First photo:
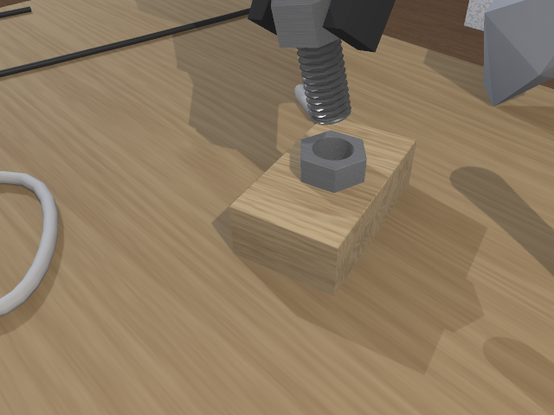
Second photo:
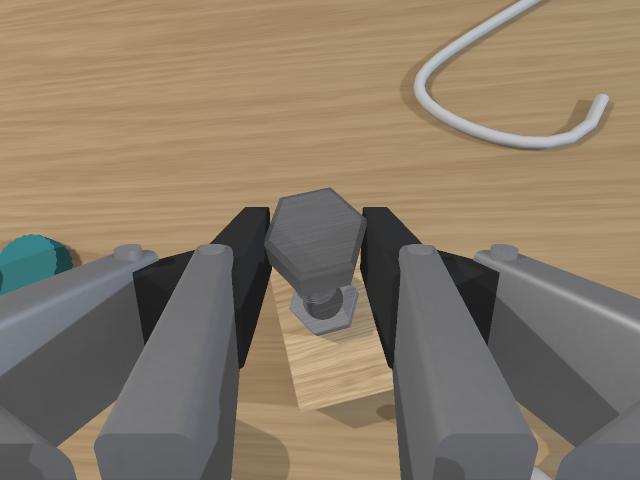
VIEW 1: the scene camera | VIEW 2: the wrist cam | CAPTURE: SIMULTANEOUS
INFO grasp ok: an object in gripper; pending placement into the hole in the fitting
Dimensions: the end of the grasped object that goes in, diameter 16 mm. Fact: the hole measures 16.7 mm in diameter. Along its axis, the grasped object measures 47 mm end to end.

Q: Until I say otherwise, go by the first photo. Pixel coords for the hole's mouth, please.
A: [332, 148]

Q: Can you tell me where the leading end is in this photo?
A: [330, 114]

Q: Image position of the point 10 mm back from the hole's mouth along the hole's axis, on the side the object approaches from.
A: [334, 126]

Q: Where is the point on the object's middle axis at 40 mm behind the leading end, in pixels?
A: [312, 6]

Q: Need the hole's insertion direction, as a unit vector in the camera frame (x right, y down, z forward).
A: [0.02, 0.77, 0.64]

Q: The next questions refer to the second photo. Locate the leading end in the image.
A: [316, 284]

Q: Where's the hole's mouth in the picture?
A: [322, 299]

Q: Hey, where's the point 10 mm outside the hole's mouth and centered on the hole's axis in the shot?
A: [318, 294]

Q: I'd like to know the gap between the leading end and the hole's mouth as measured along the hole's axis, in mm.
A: 16.3 mm

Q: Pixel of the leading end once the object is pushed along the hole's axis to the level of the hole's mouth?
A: [322, 292]

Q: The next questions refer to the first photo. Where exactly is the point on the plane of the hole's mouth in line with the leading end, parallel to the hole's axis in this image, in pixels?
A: [328, 151]

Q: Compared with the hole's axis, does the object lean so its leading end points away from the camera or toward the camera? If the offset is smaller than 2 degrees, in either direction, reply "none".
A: none

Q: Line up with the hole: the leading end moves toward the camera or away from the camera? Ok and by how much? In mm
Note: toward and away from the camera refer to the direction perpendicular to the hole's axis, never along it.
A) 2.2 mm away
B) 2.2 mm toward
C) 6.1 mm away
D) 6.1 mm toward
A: A

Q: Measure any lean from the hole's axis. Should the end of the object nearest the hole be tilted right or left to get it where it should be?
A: left

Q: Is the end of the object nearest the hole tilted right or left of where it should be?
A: right
